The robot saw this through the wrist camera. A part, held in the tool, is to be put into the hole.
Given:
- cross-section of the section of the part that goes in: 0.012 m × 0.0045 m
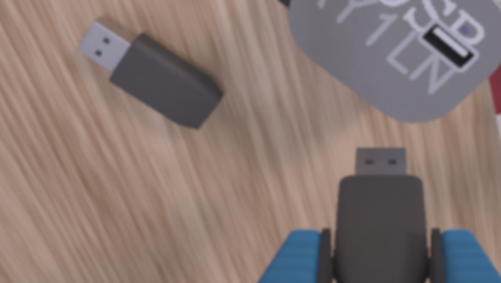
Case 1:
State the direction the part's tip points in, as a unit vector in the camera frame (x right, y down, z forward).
[0.00, -0.59, 0.81]

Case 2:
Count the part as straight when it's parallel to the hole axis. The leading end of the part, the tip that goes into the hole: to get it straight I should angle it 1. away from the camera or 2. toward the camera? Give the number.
1

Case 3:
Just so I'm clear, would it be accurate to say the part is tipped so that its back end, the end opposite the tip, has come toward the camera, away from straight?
No

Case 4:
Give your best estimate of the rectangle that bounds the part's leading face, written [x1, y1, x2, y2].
[355, 146, 406, 161]

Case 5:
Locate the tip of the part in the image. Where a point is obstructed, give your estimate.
[380, 154]

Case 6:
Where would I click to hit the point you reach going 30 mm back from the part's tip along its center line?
[380, 246]

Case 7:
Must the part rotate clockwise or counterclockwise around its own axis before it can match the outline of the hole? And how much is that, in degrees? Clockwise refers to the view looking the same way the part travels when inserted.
clockwise, 40°

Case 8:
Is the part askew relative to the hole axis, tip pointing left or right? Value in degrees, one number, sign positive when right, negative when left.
-3

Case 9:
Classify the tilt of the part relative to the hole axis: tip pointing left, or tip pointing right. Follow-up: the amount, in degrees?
left, 3°

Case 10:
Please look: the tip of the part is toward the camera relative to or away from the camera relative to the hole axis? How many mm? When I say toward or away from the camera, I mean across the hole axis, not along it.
away, 23.9 mm

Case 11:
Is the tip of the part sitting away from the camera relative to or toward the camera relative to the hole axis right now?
away

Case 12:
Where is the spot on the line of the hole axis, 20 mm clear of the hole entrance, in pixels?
[451, 88]

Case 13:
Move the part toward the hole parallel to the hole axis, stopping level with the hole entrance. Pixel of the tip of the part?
[382, 131]

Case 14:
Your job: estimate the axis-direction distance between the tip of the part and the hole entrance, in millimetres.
9.9 mm
